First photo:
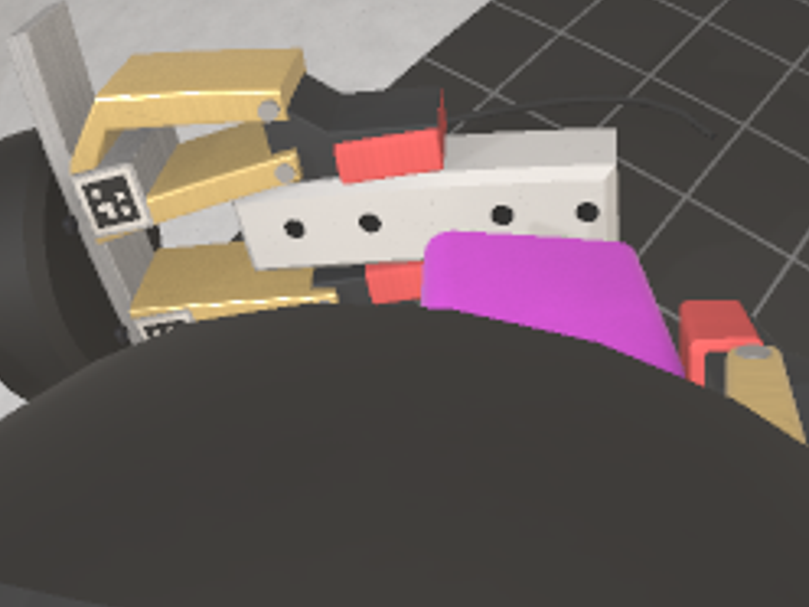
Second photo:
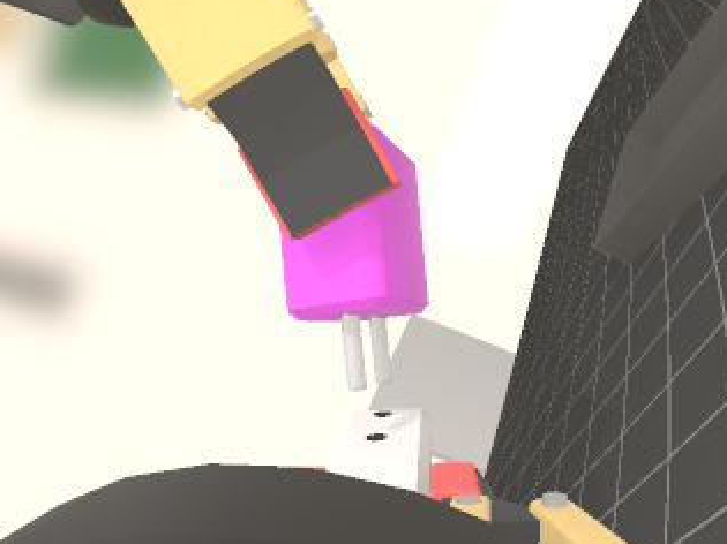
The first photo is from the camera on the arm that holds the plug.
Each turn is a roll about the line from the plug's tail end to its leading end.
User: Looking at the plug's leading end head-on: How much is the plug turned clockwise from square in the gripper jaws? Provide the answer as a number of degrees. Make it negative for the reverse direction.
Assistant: -13

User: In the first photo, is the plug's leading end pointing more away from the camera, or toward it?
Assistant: away

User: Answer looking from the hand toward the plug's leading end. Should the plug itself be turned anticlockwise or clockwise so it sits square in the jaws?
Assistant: anticlockwise

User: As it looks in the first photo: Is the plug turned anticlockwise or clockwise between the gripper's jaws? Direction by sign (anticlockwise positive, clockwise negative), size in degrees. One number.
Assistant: -13
